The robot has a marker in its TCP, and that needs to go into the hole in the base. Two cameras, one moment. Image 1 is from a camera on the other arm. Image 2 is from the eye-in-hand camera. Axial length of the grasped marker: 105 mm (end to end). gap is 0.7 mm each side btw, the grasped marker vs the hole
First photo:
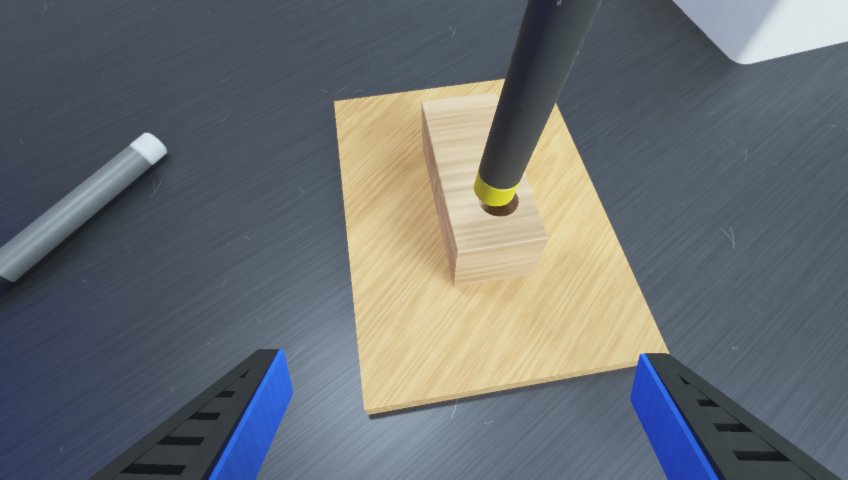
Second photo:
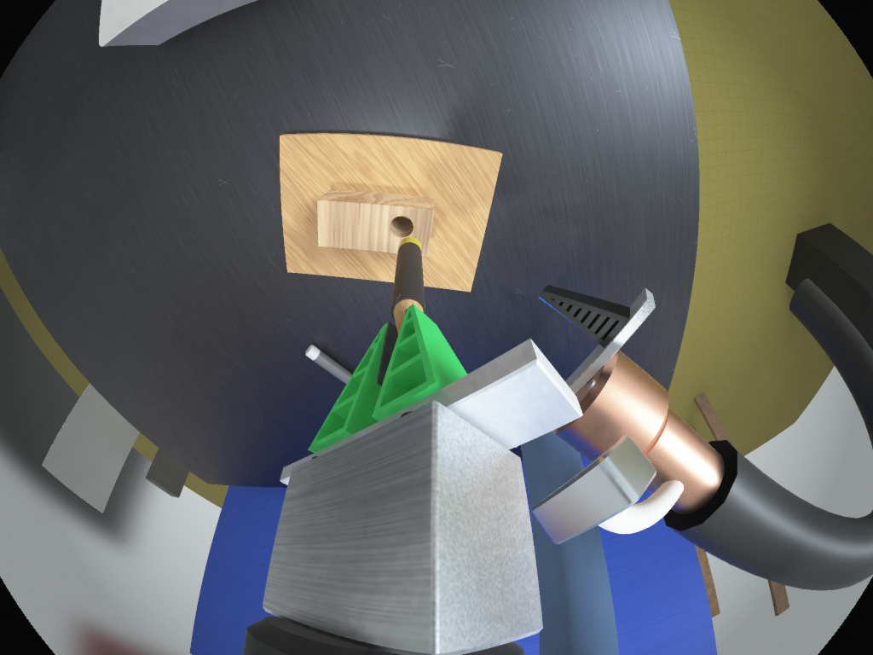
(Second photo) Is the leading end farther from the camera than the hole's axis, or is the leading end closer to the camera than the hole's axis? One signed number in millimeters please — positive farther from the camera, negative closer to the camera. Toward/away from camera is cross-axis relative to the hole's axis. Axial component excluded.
5.0

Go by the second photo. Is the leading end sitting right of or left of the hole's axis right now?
Right

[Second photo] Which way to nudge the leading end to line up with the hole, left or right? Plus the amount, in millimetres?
7.7 mm left

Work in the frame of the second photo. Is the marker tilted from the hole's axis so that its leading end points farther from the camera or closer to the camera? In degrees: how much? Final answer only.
5° farther

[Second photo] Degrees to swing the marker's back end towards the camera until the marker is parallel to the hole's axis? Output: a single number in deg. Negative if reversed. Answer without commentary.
-5
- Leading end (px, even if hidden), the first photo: (493, 190)
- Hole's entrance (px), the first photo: (498, 199)
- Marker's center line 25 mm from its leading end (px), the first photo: (512, 140)
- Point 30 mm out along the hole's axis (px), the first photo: (511, 144)
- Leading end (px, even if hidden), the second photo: (409, 247)
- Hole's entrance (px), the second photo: (401, 226)
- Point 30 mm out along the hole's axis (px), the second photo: (396, 245)
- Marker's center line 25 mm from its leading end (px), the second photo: (409, 263)
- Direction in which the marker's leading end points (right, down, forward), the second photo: [-0.07, -0.57, 0.82]
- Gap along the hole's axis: 16.8 mm
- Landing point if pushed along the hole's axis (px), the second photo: (411, 236)
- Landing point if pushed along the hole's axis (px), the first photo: (487, 218)

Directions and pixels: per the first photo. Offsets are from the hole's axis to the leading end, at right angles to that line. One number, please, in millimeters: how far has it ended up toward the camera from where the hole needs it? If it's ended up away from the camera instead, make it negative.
+8.9 mm

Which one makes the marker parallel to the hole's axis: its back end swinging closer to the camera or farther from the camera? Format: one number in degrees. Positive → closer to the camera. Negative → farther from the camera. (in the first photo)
-1

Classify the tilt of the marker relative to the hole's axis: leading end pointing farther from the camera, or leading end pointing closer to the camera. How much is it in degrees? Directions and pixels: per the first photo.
1° farther

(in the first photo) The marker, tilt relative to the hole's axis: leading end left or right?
Left
